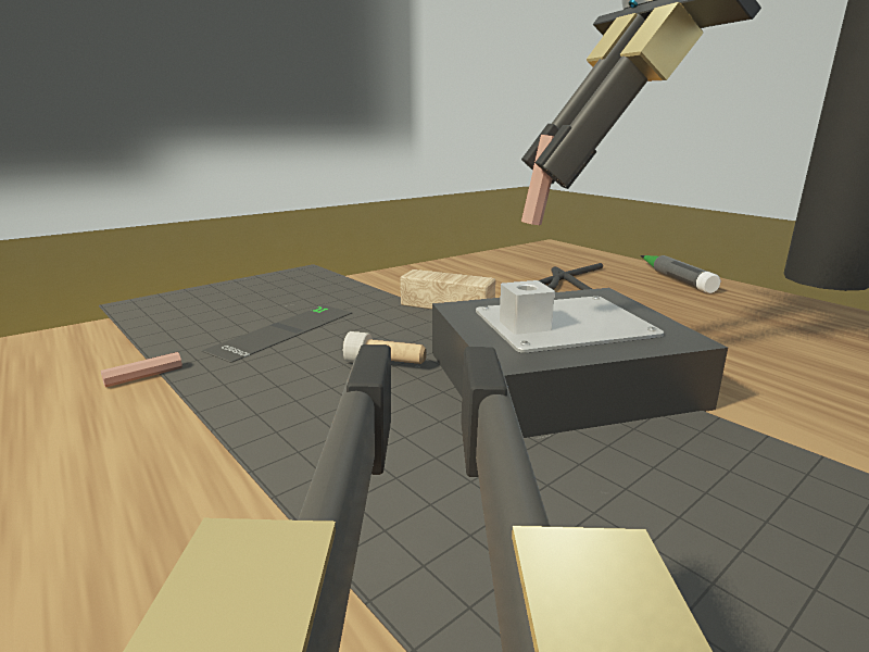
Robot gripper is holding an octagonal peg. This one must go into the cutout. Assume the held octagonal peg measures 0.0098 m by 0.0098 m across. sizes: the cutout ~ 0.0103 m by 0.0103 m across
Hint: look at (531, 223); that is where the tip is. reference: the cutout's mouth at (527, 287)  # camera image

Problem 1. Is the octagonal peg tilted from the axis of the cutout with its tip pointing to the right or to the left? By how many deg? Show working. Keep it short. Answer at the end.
Tip at (531, 223)
30 mm back along its center line: (545, 164)
If it were straight, that would be at (534, 164)
The difference has a component of 10.2 px to the right
At about 2.0 px/mm, that's 10.2 / 2.0 = 5.1 mm
Its back end leans asin(5.1 / 30) = 10° that way, so its tip points to the left
Final answer: left, 10 deg
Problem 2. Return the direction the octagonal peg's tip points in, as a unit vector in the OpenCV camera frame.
[-0.17, 0.94, 0.30]
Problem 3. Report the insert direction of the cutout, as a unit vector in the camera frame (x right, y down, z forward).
[0.01, 0.94, 0.35]
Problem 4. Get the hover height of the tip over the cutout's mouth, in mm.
36.5 mm
